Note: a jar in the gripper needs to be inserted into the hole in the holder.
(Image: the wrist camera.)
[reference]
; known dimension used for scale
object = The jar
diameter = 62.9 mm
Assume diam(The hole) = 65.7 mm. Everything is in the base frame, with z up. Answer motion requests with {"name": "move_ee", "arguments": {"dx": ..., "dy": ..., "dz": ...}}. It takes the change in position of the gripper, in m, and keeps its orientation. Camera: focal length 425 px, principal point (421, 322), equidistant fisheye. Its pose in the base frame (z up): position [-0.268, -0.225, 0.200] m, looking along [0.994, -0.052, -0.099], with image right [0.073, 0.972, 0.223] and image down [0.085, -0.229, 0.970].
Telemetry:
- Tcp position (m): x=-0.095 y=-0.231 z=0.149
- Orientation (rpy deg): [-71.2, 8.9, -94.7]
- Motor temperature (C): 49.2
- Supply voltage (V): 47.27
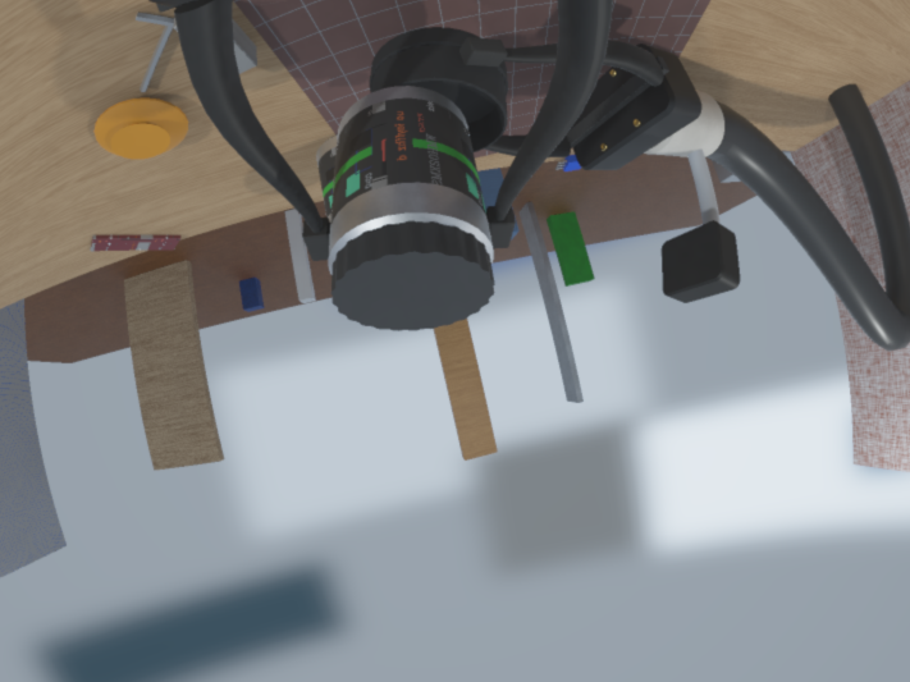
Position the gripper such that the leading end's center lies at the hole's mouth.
{"name": "move_ee", "arguments": {"dx": 0.002, "dy": 0.018, "dz": -0.004}}
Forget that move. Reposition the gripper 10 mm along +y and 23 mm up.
{"name": "move_ee", "arguments": {"dx": 0.000, "dy": 0.010, "dz": 0.023}}
